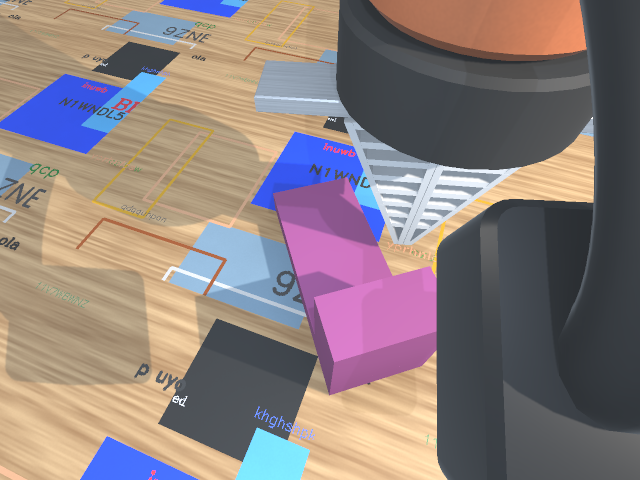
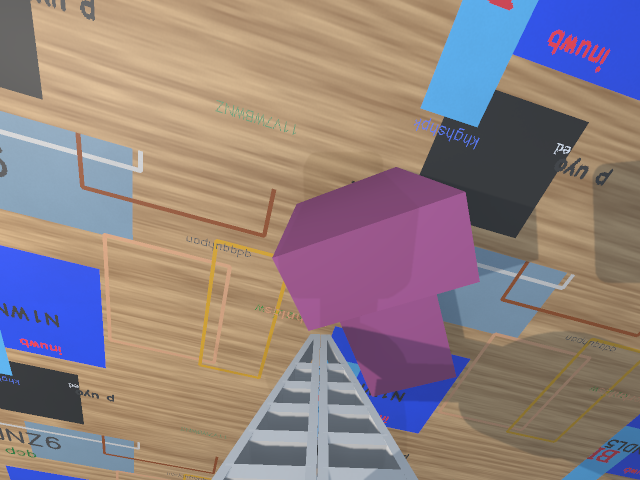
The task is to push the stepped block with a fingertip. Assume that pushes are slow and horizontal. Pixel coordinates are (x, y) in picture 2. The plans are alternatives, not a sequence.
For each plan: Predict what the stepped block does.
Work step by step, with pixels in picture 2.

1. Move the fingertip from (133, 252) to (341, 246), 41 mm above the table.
Center of mass: (377, 281)
Looking along the push, its line passes 27 mm left of the center of mass.
Pushing on the left turns it clockwise.
Answer: It slides, and turns clockwise by about 20° (seen from above).

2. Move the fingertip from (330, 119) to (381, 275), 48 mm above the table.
Center of mass: (377, 281)
Looking along the push, its line passes 1 mm left of the center of mass.
That leaves almost no lever to turn it.
Answer: It slides along with almost no turn.
